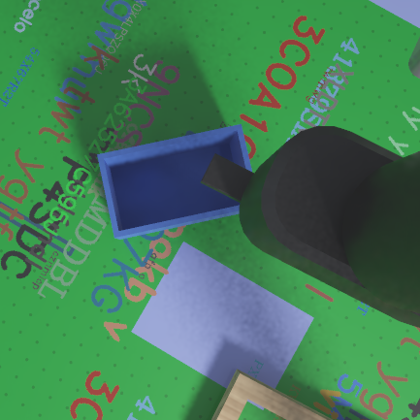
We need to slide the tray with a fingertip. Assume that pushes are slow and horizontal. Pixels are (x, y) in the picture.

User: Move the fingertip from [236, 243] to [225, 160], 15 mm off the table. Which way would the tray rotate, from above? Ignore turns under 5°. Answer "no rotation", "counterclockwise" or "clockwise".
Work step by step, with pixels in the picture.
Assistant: In the picture, it goes mostly up.
The center of mass is at [177, 185].
The push's line passes right of the center of mass.
Pushing up, right of the center of mass, turns it counterclockwise.
Answer: counterclockwise
